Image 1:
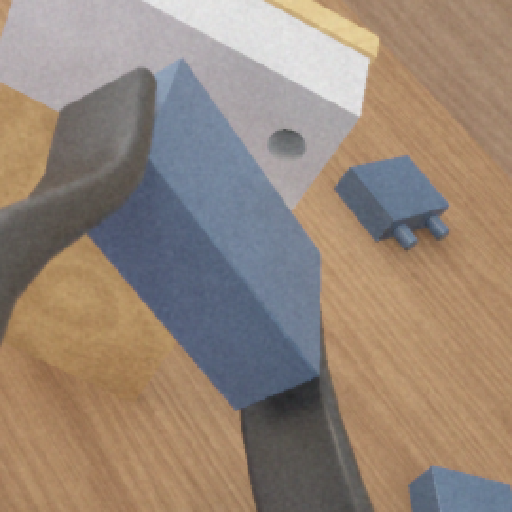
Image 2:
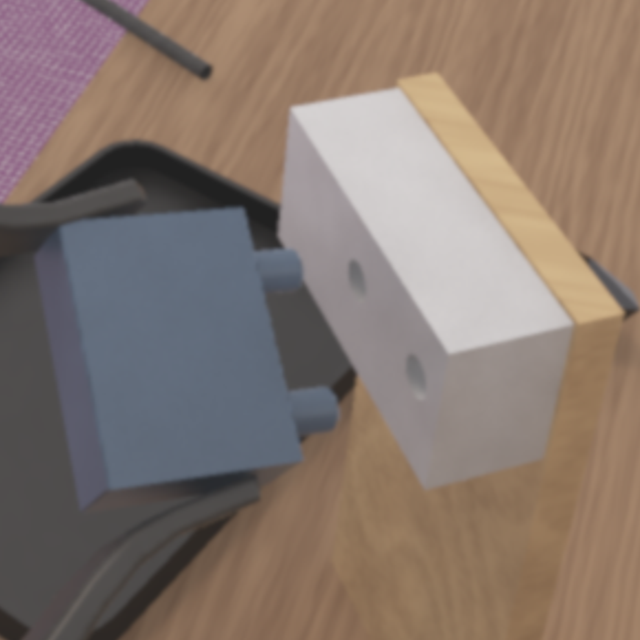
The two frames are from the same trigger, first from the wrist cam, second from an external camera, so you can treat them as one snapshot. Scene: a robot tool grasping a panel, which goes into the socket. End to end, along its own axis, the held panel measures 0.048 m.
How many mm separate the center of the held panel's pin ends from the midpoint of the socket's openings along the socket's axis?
15.9 mm
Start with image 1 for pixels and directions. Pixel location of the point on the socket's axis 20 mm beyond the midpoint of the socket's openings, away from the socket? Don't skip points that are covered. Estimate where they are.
x=212, y=170
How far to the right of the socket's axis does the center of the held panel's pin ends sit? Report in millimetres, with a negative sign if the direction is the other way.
1.3
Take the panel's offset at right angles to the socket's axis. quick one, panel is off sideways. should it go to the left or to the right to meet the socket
to the left
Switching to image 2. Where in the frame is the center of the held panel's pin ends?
x=312, y=338
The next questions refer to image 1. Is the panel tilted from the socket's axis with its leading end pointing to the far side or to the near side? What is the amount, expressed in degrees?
9° to the far side
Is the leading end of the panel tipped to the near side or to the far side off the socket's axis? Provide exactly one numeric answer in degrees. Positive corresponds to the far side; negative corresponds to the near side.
9
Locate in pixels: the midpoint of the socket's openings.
x=232, y=117
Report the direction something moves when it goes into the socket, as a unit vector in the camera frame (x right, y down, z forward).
[0.21, -0.63, 0.75]
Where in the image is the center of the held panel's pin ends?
x=226, y=152
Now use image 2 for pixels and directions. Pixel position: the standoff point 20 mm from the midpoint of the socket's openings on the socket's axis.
x=288, y=349
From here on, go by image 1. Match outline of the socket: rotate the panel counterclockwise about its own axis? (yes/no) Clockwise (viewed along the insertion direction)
Yes
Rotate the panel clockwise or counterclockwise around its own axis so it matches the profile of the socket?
Counterclockwise
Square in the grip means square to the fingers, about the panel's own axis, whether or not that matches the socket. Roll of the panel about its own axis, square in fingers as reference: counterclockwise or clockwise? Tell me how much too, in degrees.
4° counterclockwise
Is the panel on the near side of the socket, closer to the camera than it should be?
Yes
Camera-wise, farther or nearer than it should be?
Nearer
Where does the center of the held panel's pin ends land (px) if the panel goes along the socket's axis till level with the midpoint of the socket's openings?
x=240, y=110
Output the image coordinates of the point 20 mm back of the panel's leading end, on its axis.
x=214, y=202
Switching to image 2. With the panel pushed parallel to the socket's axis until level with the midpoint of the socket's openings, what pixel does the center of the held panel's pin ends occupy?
x=388, y=320
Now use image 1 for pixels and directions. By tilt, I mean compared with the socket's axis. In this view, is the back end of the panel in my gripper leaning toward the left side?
No
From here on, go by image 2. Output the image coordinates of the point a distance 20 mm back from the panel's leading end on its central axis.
x=215, y=349
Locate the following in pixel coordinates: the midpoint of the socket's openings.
x=385, y=327
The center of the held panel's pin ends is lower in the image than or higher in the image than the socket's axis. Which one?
Higher
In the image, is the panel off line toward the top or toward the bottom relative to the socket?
Toward the top
